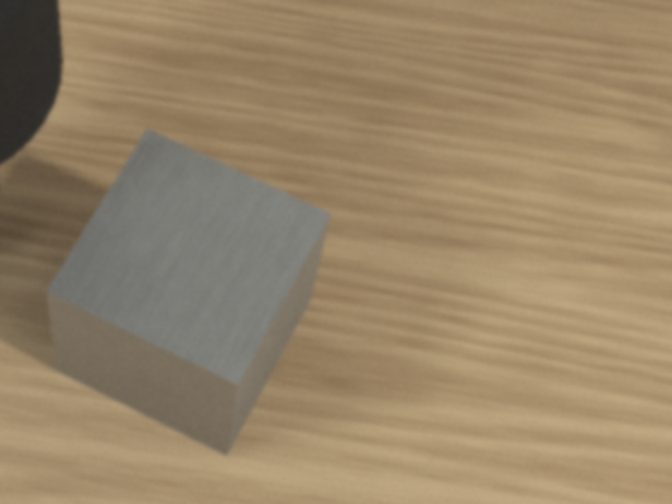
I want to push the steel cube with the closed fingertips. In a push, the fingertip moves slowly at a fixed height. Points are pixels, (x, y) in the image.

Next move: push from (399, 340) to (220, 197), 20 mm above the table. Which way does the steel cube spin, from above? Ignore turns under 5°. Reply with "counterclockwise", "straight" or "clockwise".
counterclockwise
